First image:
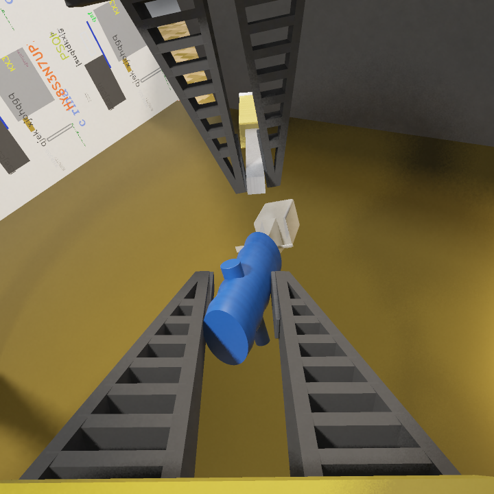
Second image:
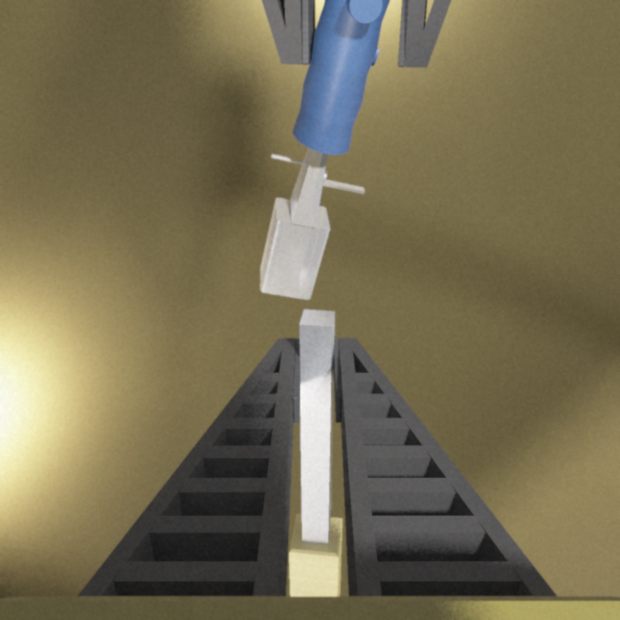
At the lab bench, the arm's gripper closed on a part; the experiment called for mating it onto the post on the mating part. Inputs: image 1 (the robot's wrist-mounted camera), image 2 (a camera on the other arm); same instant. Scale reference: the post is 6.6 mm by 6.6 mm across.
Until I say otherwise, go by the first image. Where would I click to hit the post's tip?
[256, 185]
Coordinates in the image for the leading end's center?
[282, 214]
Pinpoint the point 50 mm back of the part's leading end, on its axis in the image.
[250, 283]
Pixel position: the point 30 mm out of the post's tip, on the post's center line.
[258, 222]
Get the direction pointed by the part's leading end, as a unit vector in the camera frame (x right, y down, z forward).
[0.23, -0.44, 0.87]
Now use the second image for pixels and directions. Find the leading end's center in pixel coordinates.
[284, 283]
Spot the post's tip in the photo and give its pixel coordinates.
[317, 317]
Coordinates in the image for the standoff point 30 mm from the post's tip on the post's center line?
[318, 174]
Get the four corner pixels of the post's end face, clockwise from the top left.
[304, 309], [334, 311], [331, 326], [299, 324]
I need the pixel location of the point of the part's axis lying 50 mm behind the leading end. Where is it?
[343, 51]
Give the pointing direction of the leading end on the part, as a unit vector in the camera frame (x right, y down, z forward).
[-0.24, 0.81, 0.53]
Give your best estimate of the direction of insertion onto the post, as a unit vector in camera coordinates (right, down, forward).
[0.00, 0.88, 0.47]
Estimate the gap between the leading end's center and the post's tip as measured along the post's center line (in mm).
1.9 mm
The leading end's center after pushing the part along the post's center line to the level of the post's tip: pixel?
[284, 291]
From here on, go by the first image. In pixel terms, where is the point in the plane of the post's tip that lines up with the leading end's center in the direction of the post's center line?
[281, 212]
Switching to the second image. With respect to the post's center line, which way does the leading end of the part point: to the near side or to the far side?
far side
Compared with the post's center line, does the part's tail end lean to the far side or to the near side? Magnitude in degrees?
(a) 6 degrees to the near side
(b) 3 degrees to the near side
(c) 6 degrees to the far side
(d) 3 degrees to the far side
a
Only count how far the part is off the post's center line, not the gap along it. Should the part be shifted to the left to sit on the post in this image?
No
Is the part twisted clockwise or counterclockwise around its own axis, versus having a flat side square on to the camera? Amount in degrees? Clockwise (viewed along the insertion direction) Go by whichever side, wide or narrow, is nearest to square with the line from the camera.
counterclockwise, 9 degrees
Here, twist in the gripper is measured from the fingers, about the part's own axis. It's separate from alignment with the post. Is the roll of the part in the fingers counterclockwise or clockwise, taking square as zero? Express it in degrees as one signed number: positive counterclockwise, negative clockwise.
16
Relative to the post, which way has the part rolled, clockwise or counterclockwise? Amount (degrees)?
counterclockwise, 11 degrees
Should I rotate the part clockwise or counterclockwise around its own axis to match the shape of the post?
clockwise
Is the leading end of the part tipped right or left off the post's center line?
left
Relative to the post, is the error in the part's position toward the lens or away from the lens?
Away from the lens
